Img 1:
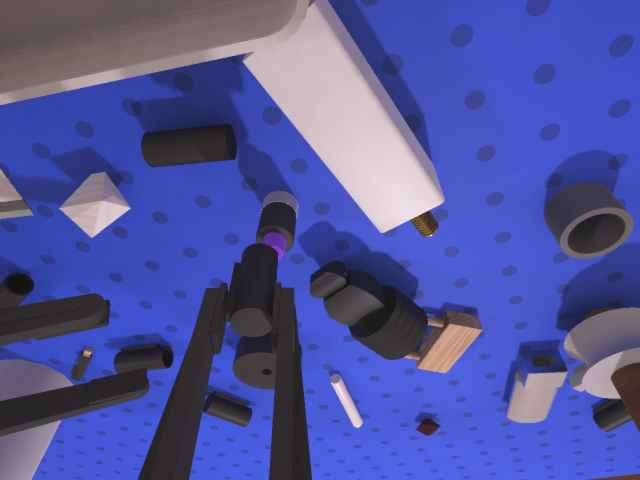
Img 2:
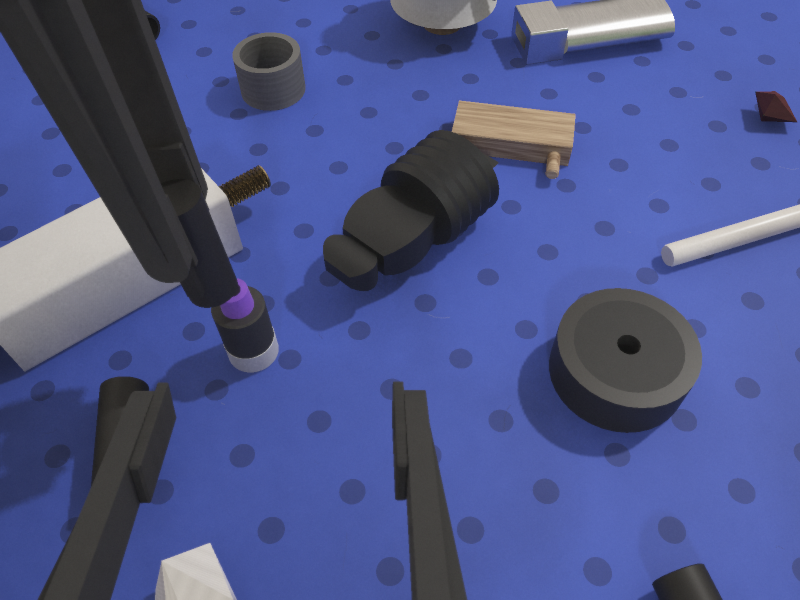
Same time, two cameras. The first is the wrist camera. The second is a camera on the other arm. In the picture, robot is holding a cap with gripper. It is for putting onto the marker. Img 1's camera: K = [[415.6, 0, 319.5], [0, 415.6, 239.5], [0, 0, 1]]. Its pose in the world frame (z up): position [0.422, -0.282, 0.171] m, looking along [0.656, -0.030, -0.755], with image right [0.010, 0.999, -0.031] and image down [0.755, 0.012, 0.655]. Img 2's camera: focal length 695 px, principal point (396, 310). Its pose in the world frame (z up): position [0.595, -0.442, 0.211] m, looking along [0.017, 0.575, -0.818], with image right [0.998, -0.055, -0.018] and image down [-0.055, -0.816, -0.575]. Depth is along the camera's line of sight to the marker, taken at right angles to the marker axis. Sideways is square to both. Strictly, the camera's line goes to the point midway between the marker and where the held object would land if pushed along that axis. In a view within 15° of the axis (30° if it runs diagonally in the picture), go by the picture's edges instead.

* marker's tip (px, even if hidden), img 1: (271, 262)
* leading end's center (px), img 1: (260, 256)
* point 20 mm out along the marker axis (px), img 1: (264, 297)
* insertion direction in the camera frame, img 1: [0.03, -0.66, 0.75]
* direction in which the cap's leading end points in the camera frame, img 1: [-0.03, -0.60, 0.80]
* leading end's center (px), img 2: (213, 289)
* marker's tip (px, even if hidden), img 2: (228, 279)
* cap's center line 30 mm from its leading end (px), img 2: (180, 217)
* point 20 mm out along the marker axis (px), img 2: (213, 236)
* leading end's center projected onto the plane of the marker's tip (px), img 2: (214, 290)
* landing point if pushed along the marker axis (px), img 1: (260, 255)

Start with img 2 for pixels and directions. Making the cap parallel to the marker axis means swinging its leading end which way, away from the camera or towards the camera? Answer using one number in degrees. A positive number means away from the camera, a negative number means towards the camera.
5

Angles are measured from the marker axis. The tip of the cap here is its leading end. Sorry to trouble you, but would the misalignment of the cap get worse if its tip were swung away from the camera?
No

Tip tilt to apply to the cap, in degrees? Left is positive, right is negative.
+2°

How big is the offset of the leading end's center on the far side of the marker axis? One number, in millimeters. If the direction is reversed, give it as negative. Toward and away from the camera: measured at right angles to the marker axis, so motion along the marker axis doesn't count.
-2.4

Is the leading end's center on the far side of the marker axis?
no

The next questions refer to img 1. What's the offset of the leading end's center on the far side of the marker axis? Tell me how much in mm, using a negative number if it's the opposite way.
-3.0

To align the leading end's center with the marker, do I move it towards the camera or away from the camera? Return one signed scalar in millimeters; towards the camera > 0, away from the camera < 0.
-3.0
